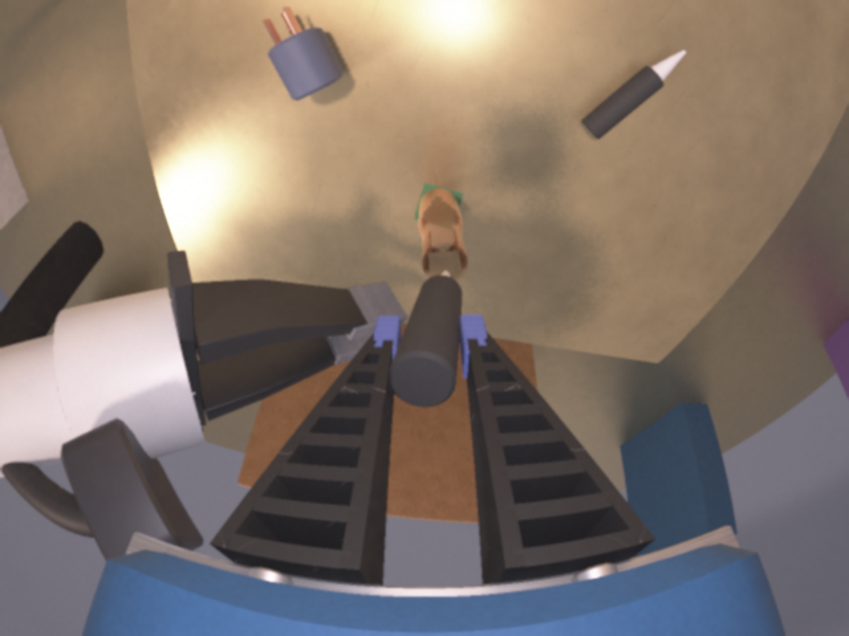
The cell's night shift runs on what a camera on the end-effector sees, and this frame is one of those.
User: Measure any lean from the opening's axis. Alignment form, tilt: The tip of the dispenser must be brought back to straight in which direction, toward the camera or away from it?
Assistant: The tip must be brought back 10.2° toward the camera.
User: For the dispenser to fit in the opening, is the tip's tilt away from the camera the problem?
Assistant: Yes
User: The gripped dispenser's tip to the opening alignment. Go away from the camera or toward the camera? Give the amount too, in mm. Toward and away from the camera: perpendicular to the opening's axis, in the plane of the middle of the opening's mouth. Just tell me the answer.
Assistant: toward, 2.1 mm
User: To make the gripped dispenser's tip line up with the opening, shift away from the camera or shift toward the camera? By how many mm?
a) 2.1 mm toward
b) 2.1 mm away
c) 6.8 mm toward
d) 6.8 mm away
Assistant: a
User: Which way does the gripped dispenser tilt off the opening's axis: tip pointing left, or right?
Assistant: right
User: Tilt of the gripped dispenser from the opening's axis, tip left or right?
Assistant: right
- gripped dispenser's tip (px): (446, 273)
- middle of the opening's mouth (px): (445, 263)
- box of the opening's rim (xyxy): [425, 245, 464, 280]
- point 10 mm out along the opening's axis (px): (446, 273)
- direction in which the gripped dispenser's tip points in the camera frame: [0.12, -0.41, 0.90]
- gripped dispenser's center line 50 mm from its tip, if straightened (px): (453, 345)
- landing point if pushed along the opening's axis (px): (445, 267)
